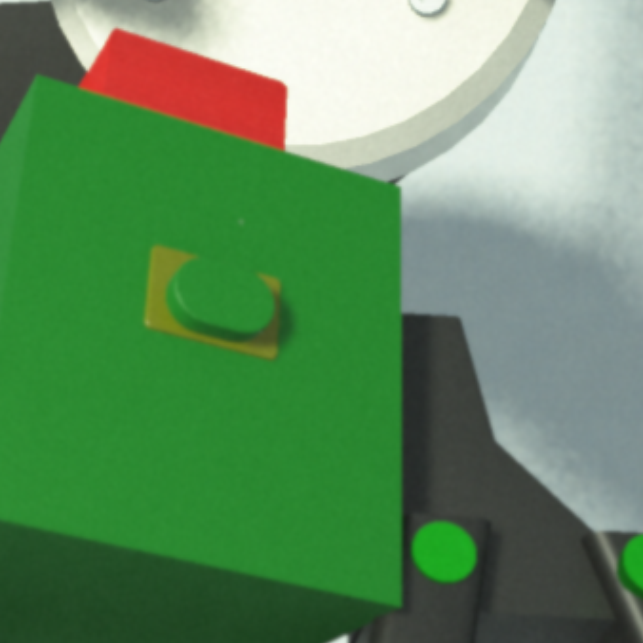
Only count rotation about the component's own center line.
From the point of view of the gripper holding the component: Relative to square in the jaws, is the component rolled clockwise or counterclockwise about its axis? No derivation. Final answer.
clockwise

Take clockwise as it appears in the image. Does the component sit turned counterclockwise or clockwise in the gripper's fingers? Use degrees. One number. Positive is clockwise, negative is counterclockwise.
19

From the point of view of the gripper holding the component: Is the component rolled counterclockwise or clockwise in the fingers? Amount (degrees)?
19° clockwise
